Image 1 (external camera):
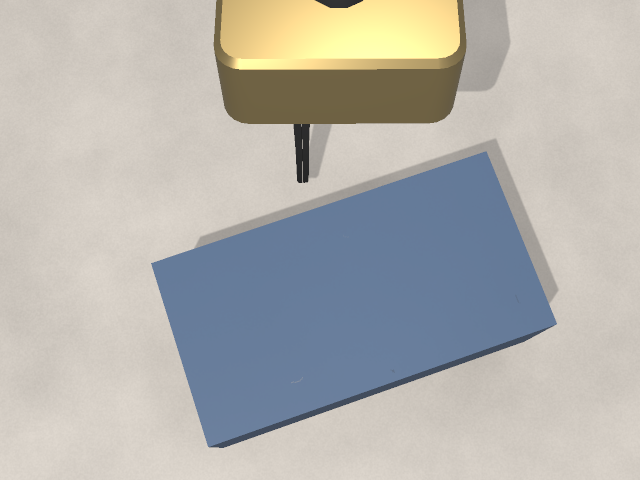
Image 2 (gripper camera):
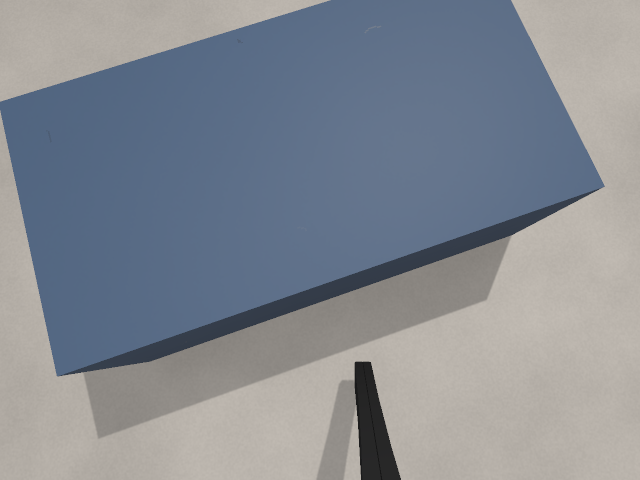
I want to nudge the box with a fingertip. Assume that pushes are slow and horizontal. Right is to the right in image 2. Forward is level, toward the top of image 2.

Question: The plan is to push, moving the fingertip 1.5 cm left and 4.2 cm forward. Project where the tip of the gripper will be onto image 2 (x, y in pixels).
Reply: [306, 217]

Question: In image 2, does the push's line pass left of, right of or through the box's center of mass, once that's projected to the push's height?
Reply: Through it

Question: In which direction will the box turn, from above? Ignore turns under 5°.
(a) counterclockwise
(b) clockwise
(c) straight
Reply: c
